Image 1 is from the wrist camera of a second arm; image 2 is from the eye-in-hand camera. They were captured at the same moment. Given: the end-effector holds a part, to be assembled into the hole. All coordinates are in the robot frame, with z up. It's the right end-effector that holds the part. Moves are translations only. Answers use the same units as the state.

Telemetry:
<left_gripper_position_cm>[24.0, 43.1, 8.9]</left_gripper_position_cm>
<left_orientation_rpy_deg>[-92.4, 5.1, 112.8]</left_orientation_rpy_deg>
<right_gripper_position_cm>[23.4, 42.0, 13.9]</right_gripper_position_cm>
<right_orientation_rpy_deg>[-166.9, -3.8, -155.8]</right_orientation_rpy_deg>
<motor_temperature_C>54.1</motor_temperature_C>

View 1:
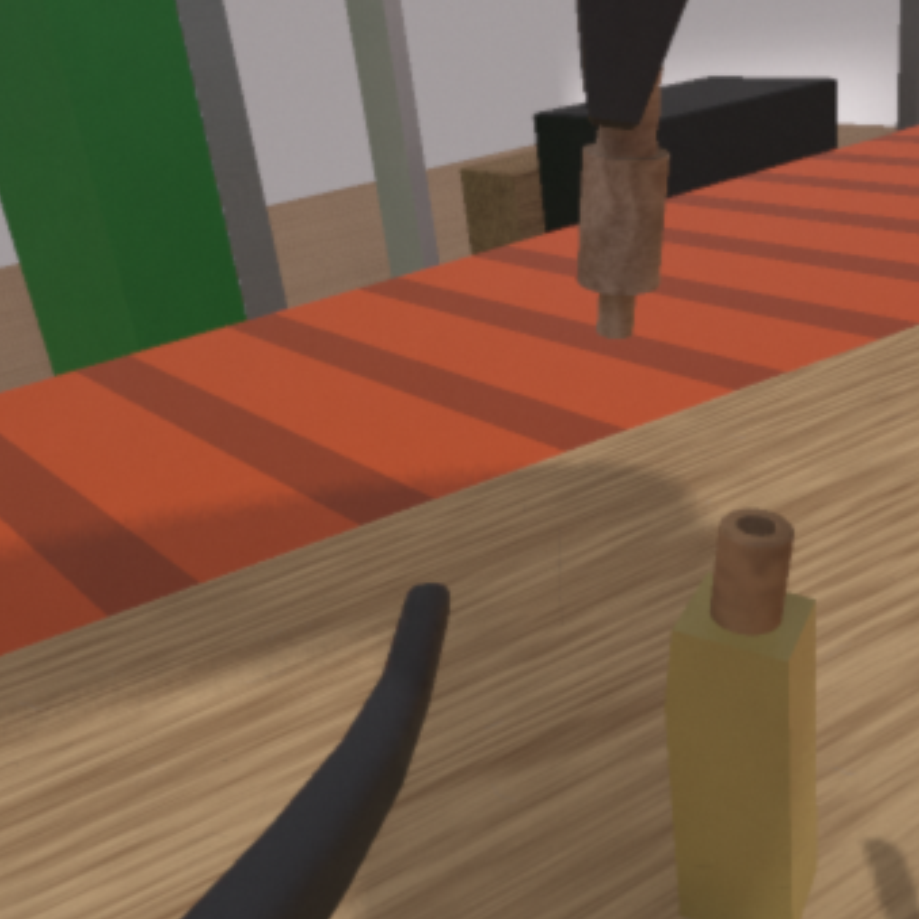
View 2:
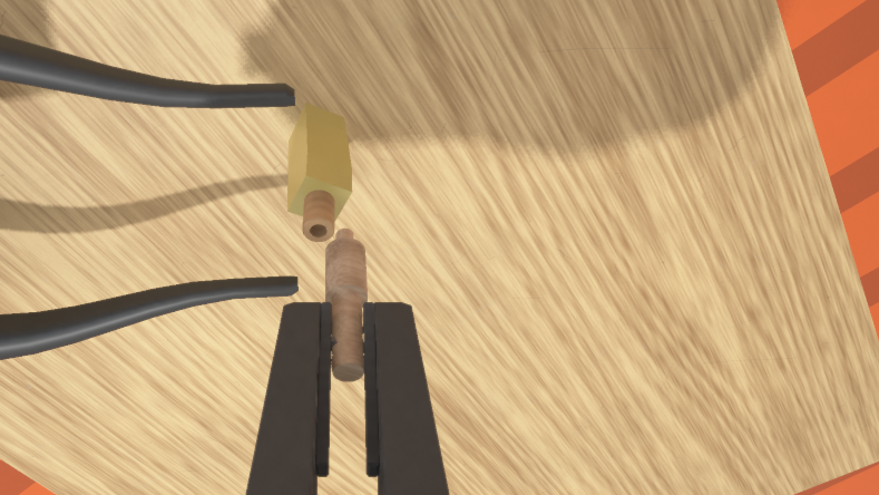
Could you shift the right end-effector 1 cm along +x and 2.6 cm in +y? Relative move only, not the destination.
[1.0, 2.6, 0.0]
